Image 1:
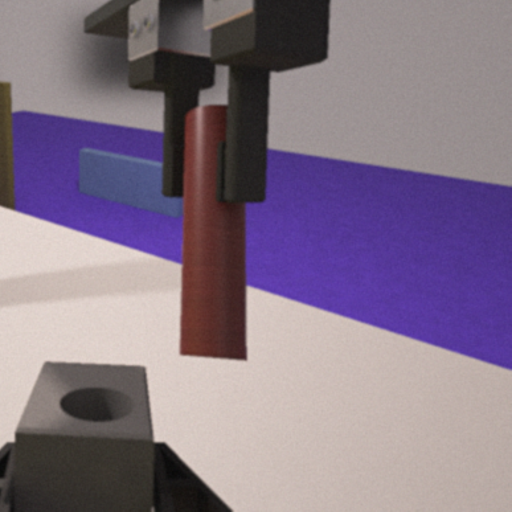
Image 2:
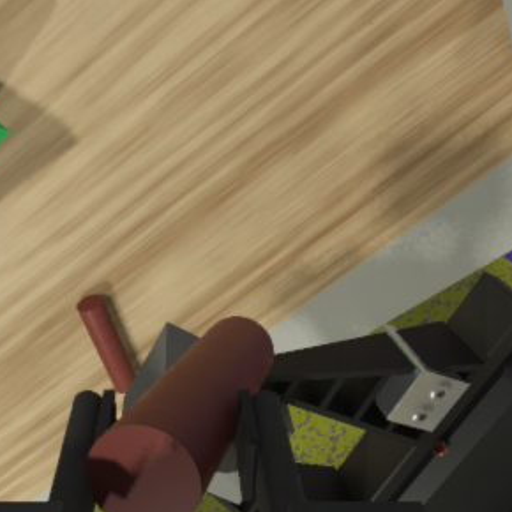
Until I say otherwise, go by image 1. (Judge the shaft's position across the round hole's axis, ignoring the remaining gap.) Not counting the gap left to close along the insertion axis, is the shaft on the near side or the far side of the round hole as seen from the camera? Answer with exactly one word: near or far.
far
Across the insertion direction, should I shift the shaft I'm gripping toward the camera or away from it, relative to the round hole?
I should shift it toward the camera.
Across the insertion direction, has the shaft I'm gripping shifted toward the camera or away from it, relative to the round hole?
It has shifted away from the camera.
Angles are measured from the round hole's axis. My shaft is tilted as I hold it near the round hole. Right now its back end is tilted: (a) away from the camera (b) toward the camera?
a
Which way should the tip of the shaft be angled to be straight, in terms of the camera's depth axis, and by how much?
Away from the camera, 20°
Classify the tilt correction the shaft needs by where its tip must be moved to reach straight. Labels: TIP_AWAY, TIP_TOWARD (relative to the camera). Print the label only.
TIP_AWAY
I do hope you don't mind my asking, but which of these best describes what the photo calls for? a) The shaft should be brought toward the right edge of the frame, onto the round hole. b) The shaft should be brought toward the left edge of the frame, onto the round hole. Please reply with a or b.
b
